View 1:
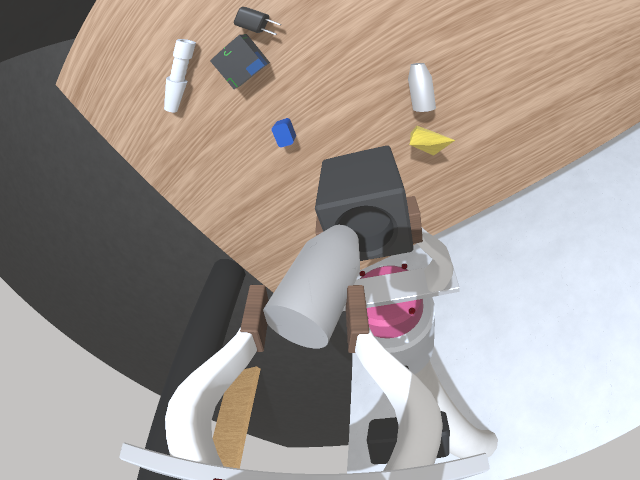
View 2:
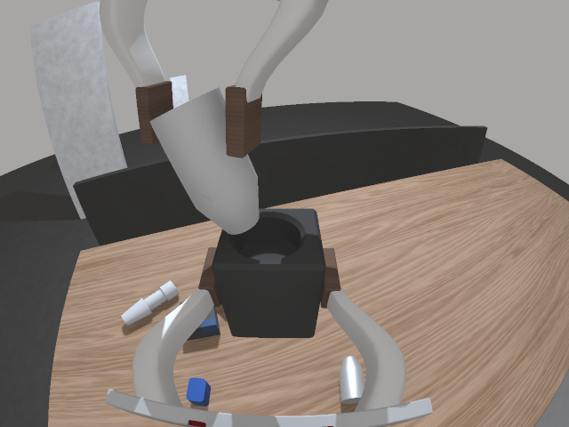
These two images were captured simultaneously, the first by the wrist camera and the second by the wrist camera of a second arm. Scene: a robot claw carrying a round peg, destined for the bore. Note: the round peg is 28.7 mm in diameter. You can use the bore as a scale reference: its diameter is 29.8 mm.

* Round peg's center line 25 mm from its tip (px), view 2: [217, 174]
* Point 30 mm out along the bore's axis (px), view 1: [368, 275]
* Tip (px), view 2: [242, 222]
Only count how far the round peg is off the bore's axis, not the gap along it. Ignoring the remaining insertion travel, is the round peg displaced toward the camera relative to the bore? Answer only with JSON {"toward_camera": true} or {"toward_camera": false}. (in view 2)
{"toward_camera": false}
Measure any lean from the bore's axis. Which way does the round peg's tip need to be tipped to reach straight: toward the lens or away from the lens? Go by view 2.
Away from the lens, by 5°.
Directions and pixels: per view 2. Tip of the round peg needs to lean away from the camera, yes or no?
Yes
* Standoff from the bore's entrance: 3.6 mm
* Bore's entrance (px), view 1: [365, 233]
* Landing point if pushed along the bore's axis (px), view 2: [243, 229]
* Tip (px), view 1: [343, 237]
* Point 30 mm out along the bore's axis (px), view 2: [264, 170]
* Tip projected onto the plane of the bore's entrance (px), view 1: [343, 232]
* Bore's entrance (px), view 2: [267, 233]
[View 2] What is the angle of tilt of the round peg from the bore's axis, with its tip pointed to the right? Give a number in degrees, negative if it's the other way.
19
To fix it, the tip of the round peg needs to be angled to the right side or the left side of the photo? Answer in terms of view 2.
It needs to be angled to the left side.
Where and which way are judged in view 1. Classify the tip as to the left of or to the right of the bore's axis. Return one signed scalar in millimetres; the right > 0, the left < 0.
-11.4
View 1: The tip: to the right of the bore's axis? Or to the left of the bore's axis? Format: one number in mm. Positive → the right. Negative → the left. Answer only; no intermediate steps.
-11.4
